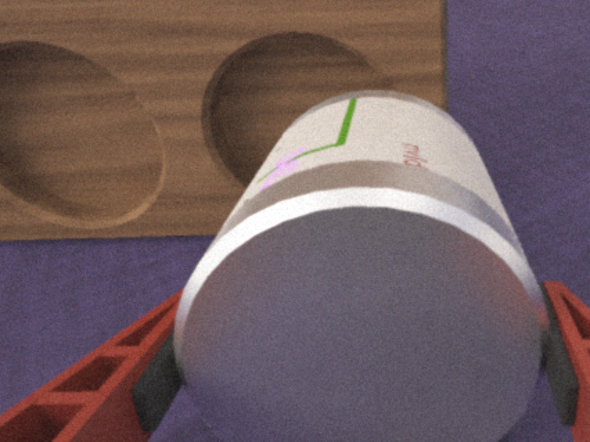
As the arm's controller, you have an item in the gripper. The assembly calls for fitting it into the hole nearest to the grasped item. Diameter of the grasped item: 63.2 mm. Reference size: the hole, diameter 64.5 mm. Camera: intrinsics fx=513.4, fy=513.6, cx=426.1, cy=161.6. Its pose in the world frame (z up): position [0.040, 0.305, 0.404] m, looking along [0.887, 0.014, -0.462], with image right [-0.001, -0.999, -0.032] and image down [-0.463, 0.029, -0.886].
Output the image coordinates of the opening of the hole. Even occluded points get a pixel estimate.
(306, 136)

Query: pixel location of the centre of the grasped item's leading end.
(377, 195)

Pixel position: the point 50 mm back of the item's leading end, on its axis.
(370, 300)

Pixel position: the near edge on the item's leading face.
(410, 101)

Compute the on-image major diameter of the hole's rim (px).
201 px

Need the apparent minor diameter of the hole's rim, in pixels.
173 px

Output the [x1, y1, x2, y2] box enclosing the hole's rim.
[207, 39, 403, 217]

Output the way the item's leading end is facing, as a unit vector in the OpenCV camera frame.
[-0.06, -0.36, 0.93]

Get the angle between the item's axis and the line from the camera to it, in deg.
25°

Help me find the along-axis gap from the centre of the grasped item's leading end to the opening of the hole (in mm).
26.9 mm

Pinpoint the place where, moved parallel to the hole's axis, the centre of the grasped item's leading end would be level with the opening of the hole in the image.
(384, 153)

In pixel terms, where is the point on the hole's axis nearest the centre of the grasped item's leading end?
(287, 175)

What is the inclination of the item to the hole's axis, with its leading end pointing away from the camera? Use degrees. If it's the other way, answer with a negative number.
7

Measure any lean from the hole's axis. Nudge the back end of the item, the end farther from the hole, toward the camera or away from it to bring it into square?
Away from it

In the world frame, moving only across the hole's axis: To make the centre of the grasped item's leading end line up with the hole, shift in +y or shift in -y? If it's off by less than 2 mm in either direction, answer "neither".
+y

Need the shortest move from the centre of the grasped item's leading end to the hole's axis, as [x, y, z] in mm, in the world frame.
[0.0, 25.1, 7.4]

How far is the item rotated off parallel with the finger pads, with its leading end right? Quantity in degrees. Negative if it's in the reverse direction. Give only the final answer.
-3

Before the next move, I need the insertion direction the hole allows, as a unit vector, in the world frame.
[1.00, 0.00, 0.00]
